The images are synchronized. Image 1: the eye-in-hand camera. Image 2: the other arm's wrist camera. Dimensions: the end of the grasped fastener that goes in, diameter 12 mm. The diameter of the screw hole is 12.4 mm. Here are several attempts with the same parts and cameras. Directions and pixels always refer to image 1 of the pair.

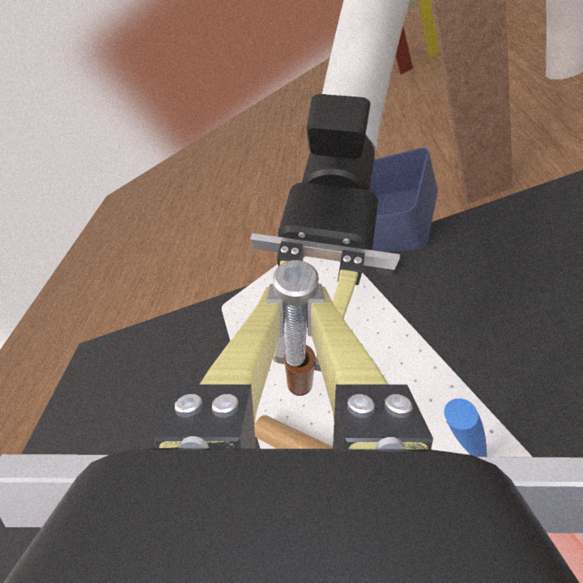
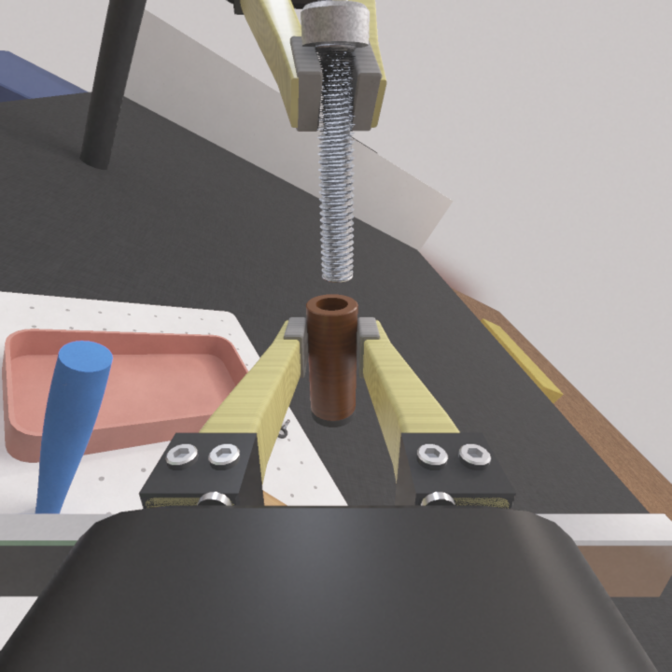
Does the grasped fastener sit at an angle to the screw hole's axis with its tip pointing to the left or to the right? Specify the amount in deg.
Left, 1°
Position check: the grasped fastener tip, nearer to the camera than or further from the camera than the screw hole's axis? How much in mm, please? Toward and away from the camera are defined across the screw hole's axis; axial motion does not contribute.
Nearer, 3.1 mm
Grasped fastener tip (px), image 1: (294, 357)
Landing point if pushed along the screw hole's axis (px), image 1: (295, 362)

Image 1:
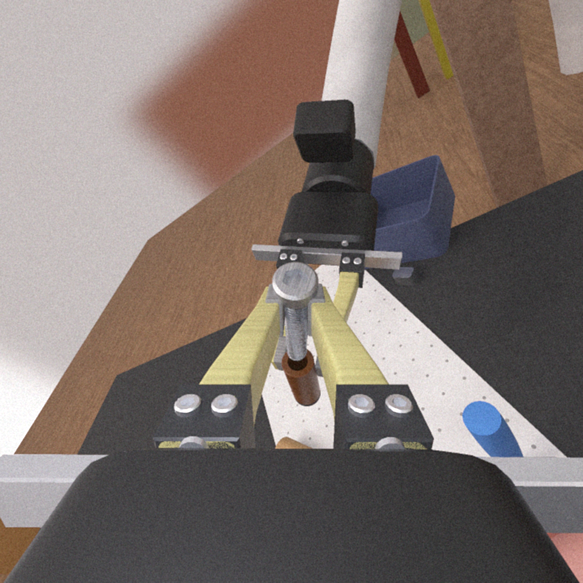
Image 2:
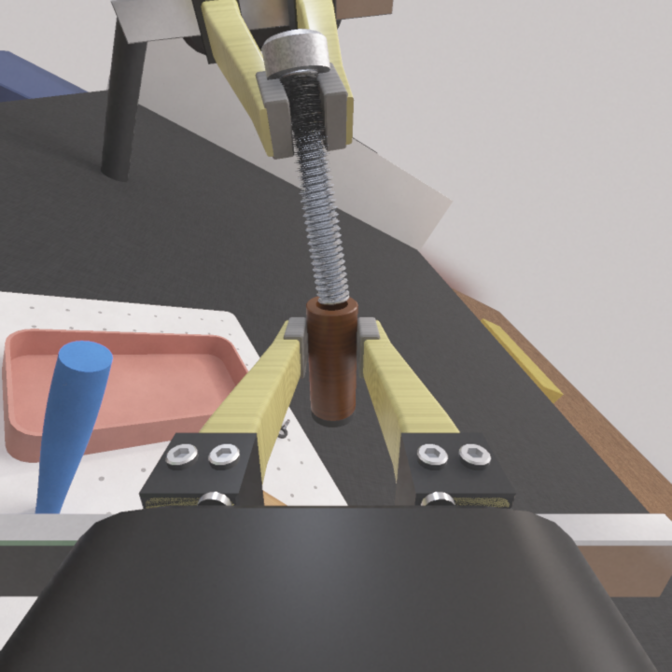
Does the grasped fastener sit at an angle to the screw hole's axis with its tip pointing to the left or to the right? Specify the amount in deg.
Left, 5°
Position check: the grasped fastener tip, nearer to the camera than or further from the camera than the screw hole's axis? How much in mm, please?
Further, 4.2 mm
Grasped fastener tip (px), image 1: (296, 351)
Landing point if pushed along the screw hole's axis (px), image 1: (297, 354)
